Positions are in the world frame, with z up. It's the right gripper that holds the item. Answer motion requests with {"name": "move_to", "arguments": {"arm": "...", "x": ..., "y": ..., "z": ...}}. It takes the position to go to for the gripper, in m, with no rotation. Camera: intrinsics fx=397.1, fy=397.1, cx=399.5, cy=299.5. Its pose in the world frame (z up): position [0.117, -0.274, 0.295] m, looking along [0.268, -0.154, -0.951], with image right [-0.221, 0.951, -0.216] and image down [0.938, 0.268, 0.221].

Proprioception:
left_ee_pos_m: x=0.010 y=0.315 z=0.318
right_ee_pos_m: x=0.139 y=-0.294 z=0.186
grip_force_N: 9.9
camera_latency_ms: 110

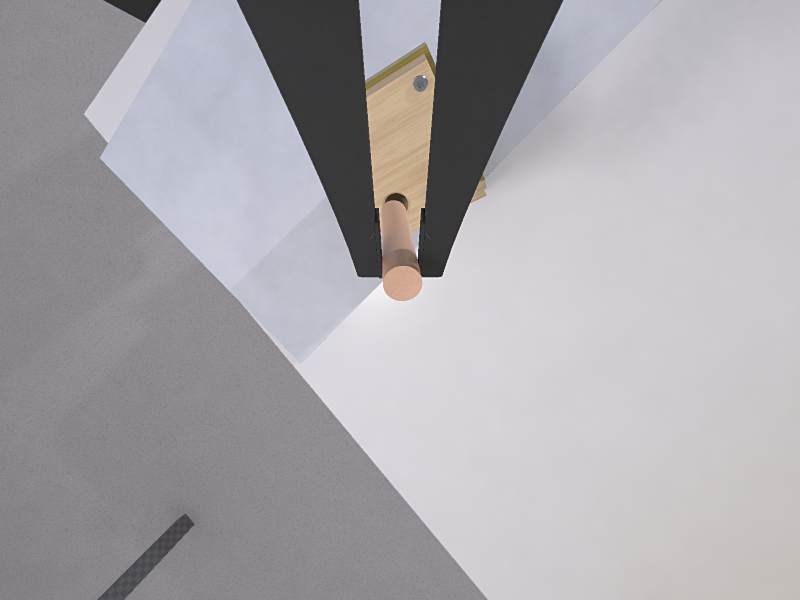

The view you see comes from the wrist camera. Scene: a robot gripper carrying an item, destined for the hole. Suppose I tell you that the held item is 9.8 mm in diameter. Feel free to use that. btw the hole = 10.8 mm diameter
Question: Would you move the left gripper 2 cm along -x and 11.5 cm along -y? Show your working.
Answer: Now at x=0.010 y=0.315 z=0.318
Move by x=-0.020 y=-0.115 z=0.000
x: 0.010 - 0.020 = -0.010
y: 0.315 - 0.115 = 0.200
z: 0.318 + 0.000 = 0.318
Final answer: {"name": "move_to", "arguments": {"arm": "left", "x": -0.010, "y": 0.200, "z": 0.318}}
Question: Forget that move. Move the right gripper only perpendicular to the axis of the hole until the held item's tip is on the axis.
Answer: {"name": "move_to", "arguments": {"arm": "right", "x": 0.146, "y": -0.292, "z": 0.183}}
